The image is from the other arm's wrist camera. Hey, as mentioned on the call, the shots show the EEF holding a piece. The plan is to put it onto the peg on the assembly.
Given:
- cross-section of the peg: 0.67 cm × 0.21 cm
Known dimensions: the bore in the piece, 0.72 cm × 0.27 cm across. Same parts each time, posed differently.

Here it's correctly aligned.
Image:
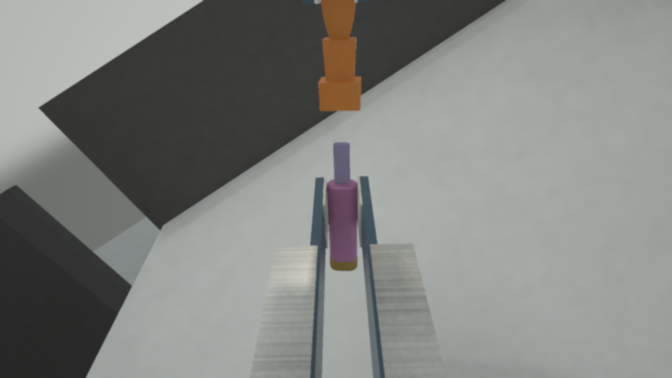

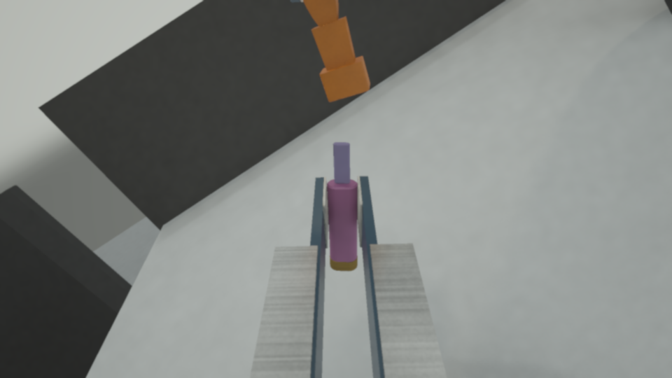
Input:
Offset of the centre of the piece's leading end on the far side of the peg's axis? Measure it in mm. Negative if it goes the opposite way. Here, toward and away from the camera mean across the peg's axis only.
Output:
-3.0

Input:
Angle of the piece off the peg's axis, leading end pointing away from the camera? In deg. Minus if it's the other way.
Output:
-1

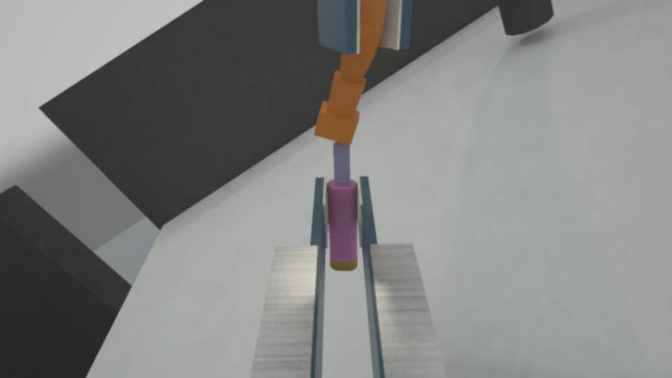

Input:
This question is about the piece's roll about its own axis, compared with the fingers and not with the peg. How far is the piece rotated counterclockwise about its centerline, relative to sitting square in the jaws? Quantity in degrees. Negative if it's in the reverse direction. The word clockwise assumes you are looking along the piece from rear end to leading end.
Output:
-30

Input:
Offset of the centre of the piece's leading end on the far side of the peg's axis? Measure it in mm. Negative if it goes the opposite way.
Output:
1.3

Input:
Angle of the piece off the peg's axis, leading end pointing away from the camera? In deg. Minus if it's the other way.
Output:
11

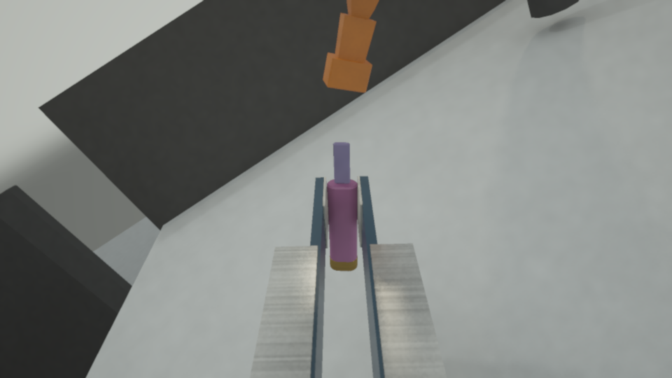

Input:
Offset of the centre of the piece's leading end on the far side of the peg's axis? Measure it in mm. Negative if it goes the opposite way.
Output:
3.6

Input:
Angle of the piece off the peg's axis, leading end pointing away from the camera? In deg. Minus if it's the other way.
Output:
0

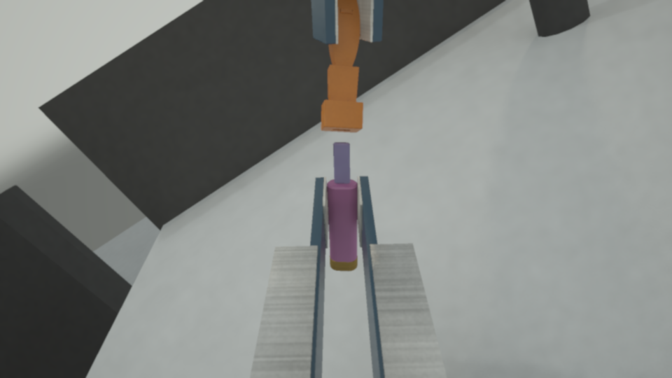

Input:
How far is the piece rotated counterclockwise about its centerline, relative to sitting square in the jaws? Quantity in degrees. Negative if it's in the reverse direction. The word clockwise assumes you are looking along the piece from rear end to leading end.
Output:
-3

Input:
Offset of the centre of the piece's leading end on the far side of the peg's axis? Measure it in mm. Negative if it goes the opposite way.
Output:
0.1

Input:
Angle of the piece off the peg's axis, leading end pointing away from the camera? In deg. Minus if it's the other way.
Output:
-30

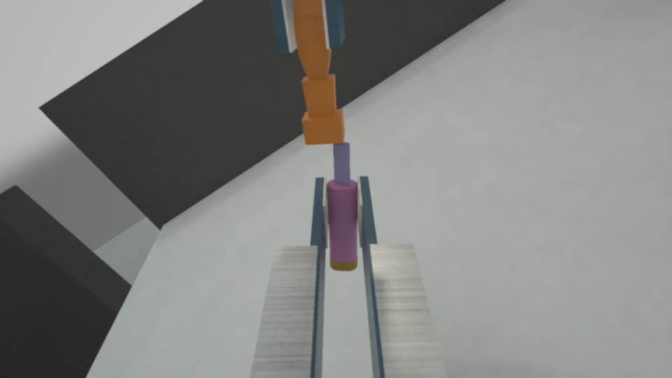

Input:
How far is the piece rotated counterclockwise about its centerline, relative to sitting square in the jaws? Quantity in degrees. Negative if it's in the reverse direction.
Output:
0

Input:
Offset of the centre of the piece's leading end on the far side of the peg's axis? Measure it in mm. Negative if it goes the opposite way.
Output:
-0.3

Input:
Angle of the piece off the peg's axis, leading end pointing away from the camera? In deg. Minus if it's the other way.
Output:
1

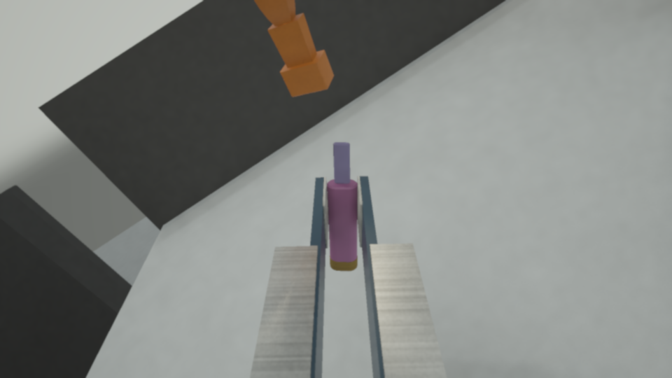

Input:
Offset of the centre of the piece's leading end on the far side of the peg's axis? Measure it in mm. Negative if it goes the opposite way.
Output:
1.7

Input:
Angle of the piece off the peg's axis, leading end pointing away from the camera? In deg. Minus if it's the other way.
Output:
10

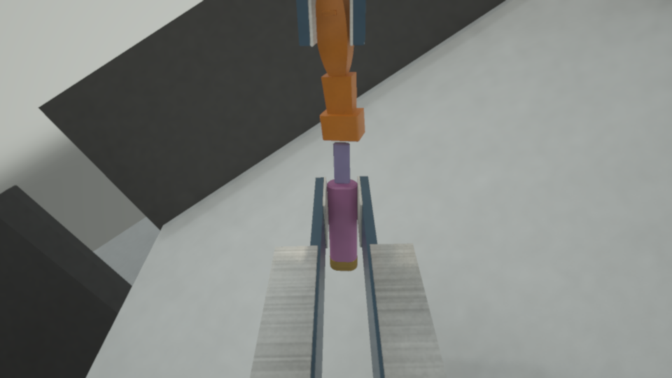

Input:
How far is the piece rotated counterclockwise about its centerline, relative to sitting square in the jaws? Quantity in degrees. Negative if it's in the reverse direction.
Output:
-14

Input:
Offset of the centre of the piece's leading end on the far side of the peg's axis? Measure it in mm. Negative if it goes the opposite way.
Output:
0.5

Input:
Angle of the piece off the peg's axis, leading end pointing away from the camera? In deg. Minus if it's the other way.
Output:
0
